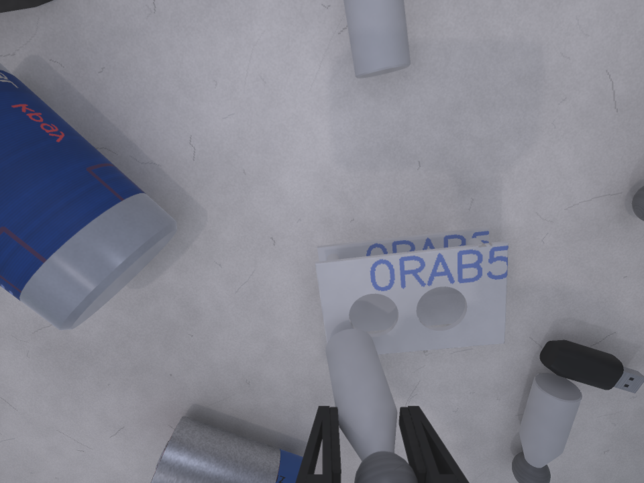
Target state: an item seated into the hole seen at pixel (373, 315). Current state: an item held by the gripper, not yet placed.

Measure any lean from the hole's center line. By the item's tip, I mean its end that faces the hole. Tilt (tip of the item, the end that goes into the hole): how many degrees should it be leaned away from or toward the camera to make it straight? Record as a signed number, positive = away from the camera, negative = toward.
10°
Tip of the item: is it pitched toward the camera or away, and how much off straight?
Toward, 10°
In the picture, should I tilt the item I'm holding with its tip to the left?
No
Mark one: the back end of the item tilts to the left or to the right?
right
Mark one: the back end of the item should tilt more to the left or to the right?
left
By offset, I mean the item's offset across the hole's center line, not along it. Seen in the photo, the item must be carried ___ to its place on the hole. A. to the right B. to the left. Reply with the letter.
A
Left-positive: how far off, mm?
10.0 mm
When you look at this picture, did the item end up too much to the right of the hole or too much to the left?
left
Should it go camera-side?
Yes.
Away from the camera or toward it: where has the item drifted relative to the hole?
Away from it
